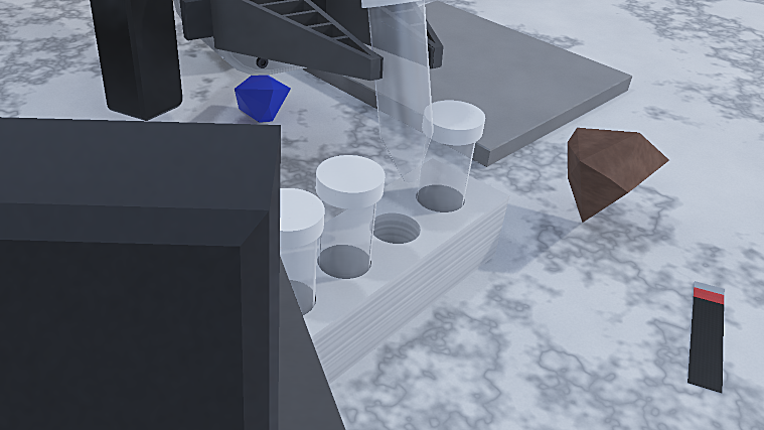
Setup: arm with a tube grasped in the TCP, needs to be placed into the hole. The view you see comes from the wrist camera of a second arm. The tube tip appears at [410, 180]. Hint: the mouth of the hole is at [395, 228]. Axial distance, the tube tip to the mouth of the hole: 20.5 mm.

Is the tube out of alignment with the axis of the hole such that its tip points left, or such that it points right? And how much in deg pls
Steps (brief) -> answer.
Tip at [410, 180]
50 mm back along its center line: [397, 27]
If it were straight, that would be at [429, 39]
The difference has a component of 33.6 px left
At about 3.27 px/mm, that's 33.6 / 3.27 = 10.3 mm
Its tail end leans asin(10.3 / 50) = 12° that way, so its tip points right
Answer: Right, 12 degrees

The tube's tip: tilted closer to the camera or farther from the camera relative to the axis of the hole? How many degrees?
Closer, 18 degrees
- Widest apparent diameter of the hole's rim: 51 px
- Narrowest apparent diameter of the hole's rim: 30 px
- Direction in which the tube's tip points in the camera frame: [0.13, 0.92, 0.37]
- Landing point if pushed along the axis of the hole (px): [403, 228]
